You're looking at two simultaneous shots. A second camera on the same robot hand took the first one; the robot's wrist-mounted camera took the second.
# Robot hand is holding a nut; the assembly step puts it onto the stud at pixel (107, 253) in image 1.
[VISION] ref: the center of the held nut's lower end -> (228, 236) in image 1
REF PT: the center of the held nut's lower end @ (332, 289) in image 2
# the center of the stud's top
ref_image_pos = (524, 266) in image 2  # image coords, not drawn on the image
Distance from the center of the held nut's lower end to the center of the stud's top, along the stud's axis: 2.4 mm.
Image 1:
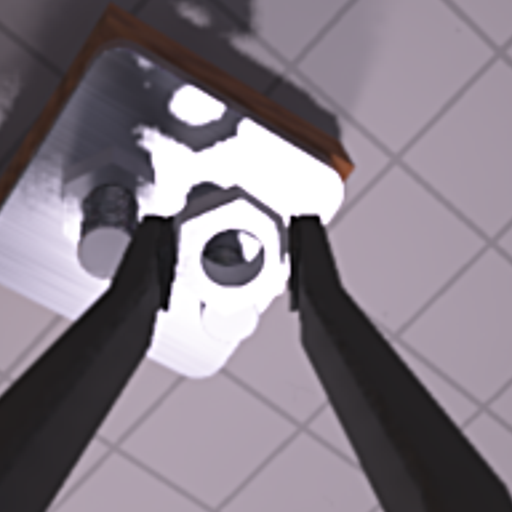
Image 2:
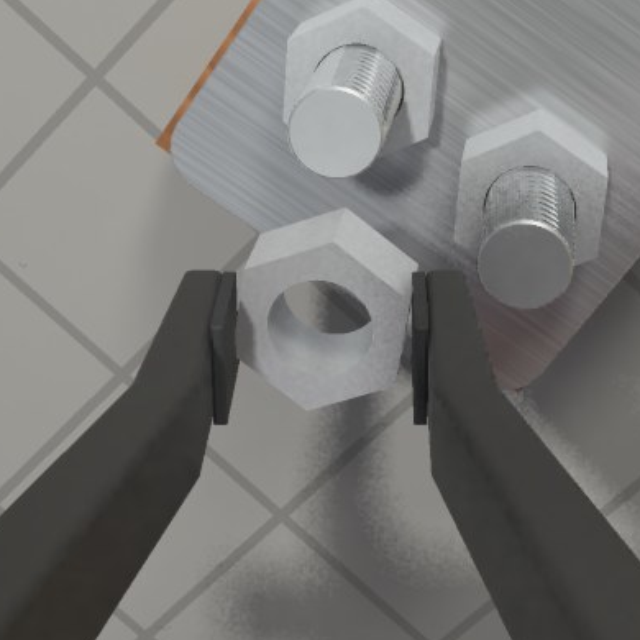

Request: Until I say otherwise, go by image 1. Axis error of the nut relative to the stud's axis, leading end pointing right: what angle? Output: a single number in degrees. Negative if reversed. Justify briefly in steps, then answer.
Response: Leading end at (228, 236)
10 mm back along its center line: (233, 258)
If it were straight, that would be at (233, 260)
The difference has a component of 0.3 px left
At about 5.59 px/mm, that's 0.3 / 5.59 = 0.1 mm
Its rear end leans asin(0.1 / 10) = 1° that way, so its leading end points right
=> 1
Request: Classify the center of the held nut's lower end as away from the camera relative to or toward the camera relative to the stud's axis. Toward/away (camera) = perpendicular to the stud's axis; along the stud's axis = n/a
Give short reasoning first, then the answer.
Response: Image 1: leading end at (228, 236), stud at (107, 253)
Image 2: leading end at (332, 289), stud at (524, 266)
Let g be the gap along the axis, d the offset away from image 1's camera, and s the offset to the right in image 1
s ≈ 22.9 mm
In image 1 it looks -4.5 mm out along the axis: 0.45 g + 0.89 d - 0.12 s = -4.5
In image 2 it looks 4.8 mm out along the axis: 0.38 g - 0.92 d + 0.05 s = 4.8
Solving: g = 2.2 mm, d = -3.1 mm
=> Toward
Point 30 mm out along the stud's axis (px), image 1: (101, 337)
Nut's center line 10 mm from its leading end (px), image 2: (320, 327)
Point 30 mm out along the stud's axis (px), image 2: (515, 378)
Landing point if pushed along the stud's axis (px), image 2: (335, 281)
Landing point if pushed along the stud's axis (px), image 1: (227, 231)
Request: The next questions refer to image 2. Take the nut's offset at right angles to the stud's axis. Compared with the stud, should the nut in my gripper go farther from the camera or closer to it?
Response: It should go closer to the camera.
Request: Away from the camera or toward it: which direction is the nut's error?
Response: Away from the camera.
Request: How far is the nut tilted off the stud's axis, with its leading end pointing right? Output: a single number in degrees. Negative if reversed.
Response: -1
